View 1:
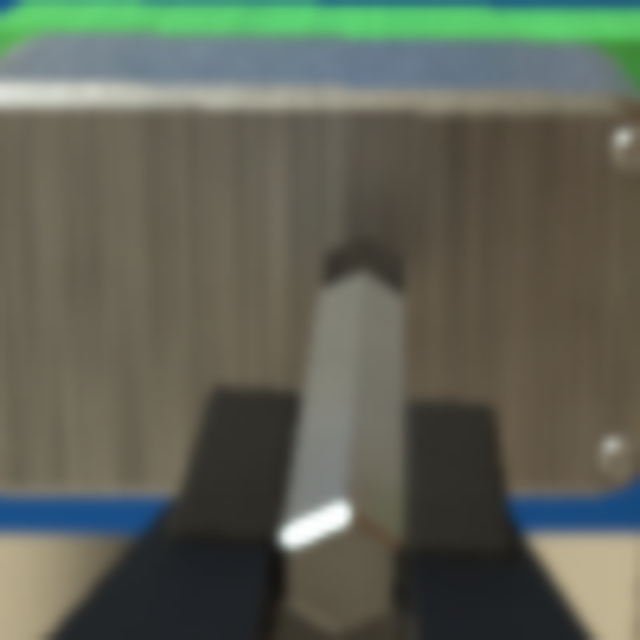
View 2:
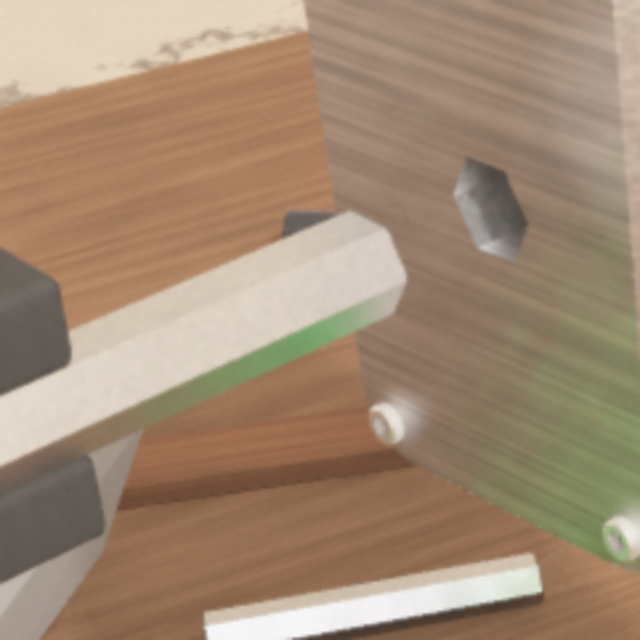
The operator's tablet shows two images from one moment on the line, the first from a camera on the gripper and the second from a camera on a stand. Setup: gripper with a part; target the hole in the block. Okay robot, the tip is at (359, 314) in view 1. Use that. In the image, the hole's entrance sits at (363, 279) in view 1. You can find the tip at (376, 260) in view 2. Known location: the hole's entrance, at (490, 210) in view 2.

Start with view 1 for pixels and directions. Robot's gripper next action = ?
Roll the part 4° counterclockwise, as seen from its rear end. Then guide it straight in.
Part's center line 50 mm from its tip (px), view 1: (344, 524)
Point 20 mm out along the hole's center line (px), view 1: (358, 338)
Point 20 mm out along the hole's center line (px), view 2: (306, 292)
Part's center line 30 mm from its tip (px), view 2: (71, 396)
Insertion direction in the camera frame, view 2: [0.70, -0.46, 0.54]
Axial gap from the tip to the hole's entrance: 12.6 mm
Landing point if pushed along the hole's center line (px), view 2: (490, 209)
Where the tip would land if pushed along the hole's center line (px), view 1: (362, 279)
